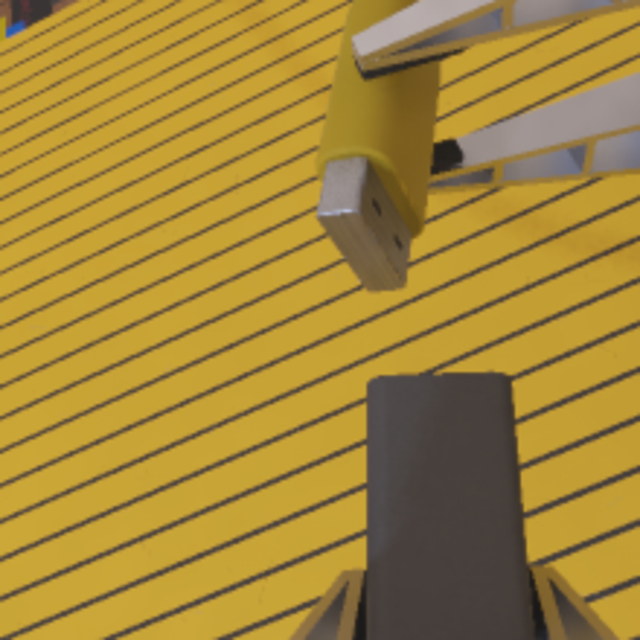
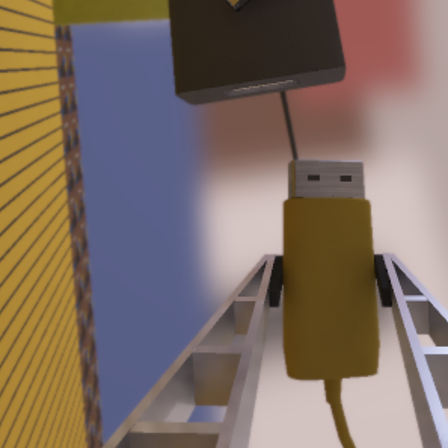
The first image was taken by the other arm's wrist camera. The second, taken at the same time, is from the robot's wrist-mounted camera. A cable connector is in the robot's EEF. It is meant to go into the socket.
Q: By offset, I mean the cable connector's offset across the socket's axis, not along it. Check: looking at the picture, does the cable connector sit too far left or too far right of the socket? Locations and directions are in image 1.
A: Too far left

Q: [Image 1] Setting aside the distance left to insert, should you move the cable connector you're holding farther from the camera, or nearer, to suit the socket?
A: Farther

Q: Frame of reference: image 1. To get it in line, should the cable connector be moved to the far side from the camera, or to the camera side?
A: To the far side from the camera, 14.0 mm.

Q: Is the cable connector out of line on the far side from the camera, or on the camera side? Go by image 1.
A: On the camera side, 14.0 mm.

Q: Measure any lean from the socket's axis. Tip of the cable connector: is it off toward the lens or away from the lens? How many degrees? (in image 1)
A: Toward the lens, 7.5°

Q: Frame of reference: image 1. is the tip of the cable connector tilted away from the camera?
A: no

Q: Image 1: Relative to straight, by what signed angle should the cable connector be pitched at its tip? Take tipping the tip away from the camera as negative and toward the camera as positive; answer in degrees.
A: -7.5°

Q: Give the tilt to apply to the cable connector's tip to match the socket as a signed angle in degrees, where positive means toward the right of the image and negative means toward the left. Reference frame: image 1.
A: +6.9°
